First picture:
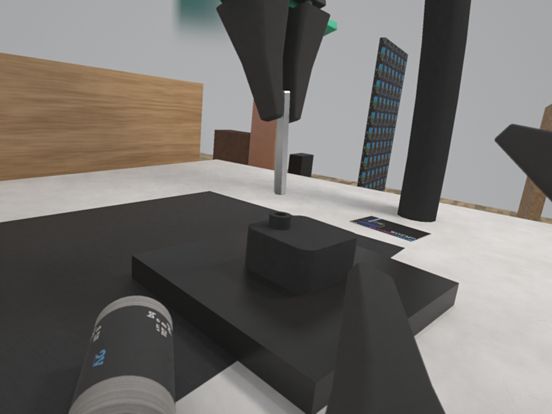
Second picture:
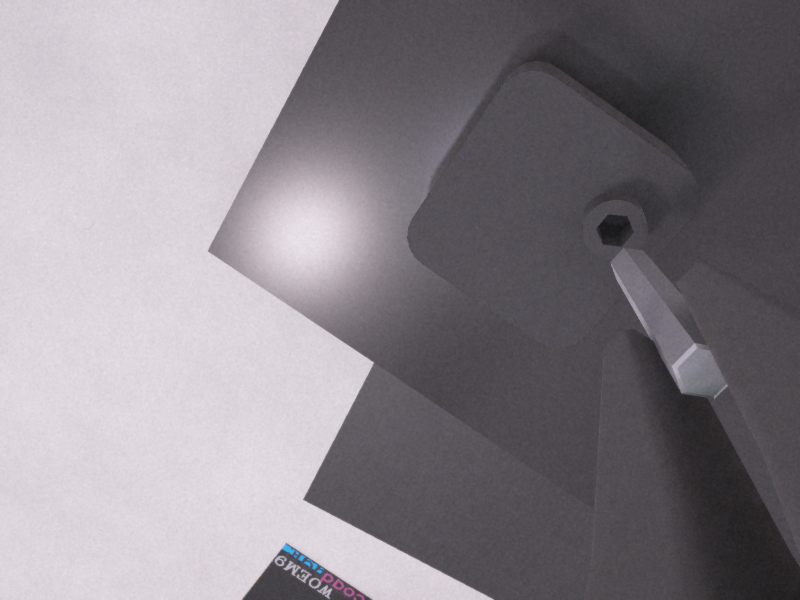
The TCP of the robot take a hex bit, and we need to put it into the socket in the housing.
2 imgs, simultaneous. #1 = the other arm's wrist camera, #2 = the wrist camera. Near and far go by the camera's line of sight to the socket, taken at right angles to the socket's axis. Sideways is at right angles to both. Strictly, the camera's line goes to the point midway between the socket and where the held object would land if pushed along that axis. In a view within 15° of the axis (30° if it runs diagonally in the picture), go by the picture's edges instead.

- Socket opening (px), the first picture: (280, 214)
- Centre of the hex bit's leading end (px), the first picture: (279, 193)
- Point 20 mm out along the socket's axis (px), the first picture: (283, 187)
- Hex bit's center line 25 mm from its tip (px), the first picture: (280, 159)
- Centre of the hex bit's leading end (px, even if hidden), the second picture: (629, 264)
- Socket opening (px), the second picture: (614, 230)
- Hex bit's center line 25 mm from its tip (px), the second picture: (647, 290)
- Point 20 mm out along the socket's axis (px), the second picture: (621, 255)
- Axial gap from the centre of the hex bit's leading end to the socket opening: 14.6 mm
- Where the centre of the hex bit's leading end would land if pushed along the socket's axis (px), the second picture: (624, 246)
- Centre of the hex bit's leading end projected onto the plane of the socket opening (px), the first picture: (277, 212)

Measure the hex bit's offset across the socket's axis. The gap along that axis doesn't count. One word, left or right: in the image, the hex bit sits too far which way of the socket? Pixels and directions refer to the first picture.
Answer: left

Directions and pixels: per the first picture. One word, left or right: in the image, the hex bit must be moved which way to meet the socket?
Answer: right

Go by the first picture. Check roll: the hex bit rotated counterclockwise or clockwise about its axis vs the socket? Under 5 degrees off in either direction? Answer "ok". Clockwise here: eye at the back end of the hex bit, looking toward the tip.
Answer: ok

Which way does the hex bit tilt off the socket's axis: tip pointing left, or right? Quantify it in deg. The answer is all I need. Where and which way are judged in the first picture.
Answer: Right, 3.8 degrees

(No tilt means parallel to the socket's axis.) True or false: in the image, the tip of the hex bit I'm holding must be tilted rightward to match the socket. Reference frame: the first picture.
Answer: False

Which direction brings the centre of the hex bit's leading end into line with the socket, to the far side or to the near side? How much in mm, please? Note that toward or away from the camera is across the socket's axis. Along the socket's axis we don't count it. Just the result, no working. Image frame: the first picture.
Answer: Near side, 4.6 mm

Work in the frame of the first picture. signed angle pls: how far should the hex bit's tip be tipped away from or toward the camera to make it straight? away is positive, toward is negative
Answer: -6.4°
